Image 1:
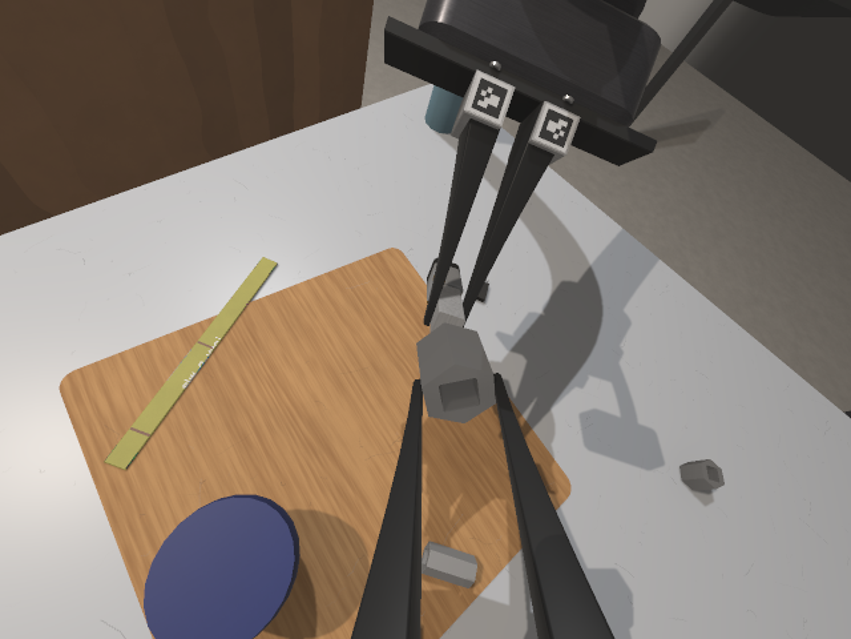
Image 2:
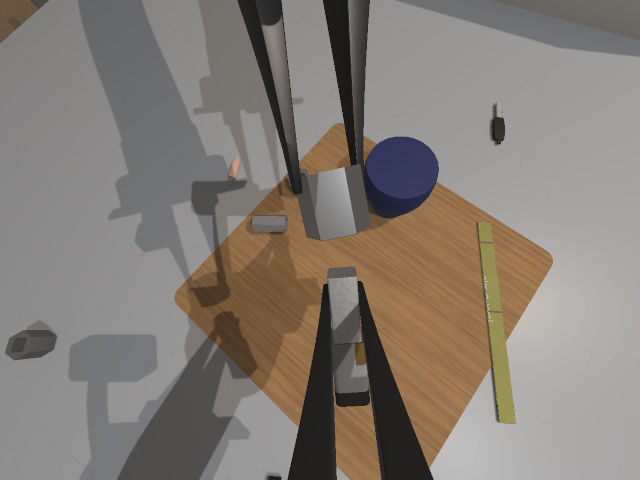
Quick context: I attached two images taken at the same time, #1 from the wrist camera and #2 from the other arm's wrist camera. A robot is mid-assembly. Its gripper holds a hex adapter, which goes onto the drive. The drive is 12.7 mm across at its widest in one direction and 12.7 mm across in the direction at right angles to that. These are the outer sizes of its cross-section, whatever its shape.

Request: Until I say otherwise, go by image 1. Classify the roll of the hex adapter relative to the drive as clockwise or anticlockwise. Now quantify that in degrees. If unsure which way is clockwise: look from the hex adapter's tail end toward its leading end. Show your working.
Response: Across its leading end, its midline runs from [419, 356] to [478, 345]
Matched to the drive, that would run from [420, 344] to [476, 357]
So it's rolled about 30° anticlockwise
=> 30° anticlockwise
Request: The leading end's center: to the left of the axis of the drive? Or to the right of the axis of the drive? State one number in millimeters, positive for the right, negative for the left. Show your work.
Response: Leading end at [449, 350], drive at [447, 327]
Gap along the axis ≈ 18.6 mm
Pushed straight on, it lands at [447, 327]
Its miss has a component of 0.3 px to the left
Scale that way ≈ 2.24 px/mm
Offset = 0.3 / 2.24 = 0.1 mm
=> -0.1
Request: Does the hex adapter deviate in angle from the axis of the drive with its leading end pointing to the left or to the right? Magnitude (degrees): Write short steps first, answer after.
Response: Leading end at [449, 350]
20 mm back along its center line: [457, 384]
If it were straight, that would be at [451, 383]
The difference has a component of 5.5 px to the right
At about 2.83 px/mm, that's 5.5 / 2.83 = 1.9 mm
Its tail end leans asin(1.9 / 20) = 5° that way, so its leading end points to the left
=> 5° left
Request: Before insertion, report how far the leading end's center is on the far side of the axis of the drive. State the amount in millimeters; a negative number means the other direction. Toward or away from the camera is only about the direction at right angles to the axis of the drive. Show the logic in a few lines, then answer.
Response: Image 1: leading end at [449, 350], drive at [447, 327]
Image 2: leading end at [338, 231], drive at [341, 272]
Let g be the gap along the axis, d the offset away from image 1's camera, and s the offset to the right in image 1
s ≈ -0.1 mm
In image 1 it looks 9.4 mm out along the axis: 0.51 g + 0.86 d = 9.4
In image 2 it looks 17.3 mm out along the axis: 0.93 g + 0.33 d - 0.16 s = 17.3
Solving: g = 18.6 mm, d = -0.1 mm
=> -0.1
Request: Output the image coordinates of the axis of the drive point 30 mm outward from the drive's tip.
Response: [450, 368]
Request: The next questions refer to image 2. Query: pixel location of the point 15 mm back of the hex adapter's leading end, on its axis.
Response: [331, 196]
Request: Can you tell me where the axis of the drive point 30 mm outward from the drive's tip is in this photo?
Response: [335, 204]
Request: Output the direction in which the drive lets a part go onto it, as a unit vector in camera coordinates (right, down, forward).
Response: [0.10, 0.97, 0.23]
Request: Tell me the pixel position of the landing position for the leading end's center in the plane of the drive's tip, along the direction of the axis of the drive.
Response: [342, 272]
